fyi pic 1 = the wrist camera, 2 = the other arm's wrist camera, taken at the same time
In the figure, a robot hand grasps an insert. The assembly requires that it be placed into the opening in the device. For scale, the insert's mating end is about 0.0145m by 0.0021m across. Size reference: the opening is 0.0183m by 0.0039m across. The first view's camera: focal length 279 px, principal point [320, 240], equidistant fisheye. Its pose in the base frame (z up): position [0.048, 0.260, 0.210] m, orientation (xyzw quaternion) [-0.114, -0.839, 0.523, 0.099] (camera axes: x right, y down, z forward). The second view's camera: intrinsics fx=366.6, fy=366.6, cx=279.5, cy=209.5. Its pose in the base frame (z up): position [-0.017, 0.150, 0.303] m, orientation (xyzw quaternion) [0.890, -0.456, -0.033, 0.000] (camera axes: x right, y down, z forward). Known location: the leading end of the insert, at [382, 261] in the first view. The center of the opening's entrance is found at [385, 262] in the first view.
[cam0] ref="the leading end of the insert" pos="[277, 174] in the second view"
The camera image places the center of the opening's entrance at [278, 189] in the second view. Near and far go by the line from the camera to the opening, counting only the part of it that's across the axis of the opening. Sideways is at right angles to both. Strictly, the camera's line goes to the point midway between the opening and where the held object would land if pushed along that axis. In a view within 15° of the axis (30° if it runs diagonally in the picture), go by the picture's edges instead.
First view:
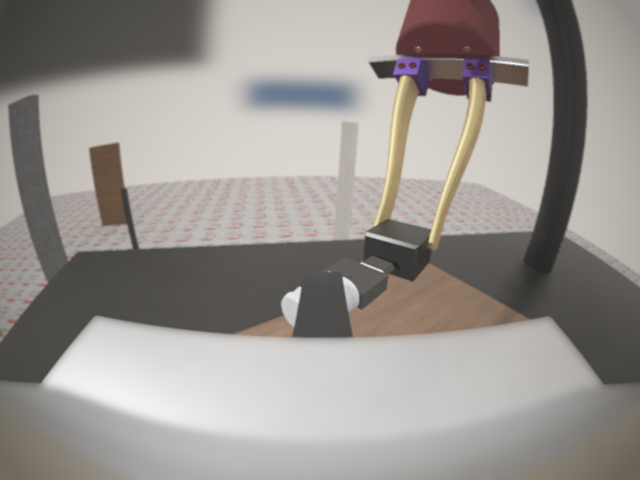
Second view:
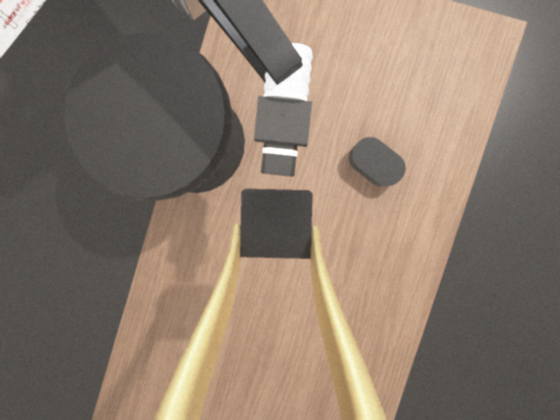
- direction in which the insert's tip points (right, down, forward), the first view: [0.68, -0.31, 0.66]
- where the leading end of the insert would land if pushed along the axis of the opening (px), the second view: [277, 189]
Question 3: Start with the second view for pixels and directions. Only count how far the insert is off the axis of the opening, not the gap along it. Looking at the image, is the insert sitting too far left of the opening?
Yes
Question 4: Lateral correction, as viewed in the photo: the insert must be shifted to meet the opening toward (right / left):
Right
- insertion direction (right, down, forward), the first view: [0.62, -0.30, 0.72]
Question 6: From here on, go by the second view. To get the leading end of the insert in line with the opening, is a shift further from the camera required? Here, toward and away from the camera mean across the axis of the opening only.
yes
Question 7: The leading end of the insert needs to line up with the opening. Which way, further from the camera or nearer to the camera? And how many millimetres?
further, 4 mm
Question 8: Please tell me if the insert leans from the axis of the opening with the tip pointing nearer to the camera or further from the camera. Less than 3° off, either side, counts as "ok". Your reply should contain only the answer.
ok
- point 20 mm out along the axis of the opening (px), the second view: [280, 143]
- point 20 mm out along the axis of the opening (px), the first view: [365, 279]
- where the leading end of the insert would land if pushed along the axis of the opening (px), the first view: [387, 256]
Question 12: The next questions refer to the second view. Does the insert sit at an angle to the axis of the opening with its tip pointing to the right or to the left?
left
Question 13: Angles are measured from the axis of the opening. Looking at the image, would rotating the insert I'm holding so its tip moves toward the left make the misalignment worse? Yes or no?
Yes
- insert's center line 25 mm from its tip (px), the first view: [349, 283]
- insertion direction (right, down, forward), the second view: [-0.03, 1.00, 0.04]
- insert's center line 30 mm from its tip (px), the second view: [284, 104]
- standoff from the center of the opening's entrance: 6 mm
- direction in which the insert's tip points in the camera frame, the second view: [-0.10, 0.99, 0.01]
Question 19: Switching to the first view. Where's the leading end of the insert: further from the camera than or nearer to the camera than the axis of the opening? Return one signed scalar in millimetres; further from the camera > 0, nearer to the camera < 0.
-3
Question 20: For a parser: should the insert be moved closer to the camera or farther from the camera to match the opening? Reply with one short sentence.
It should be moved farther from the camera.
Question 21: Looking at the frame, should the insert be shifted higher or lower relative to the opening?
Lower
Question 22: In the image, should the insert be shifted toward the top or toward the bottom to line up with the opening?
Toward the bottom
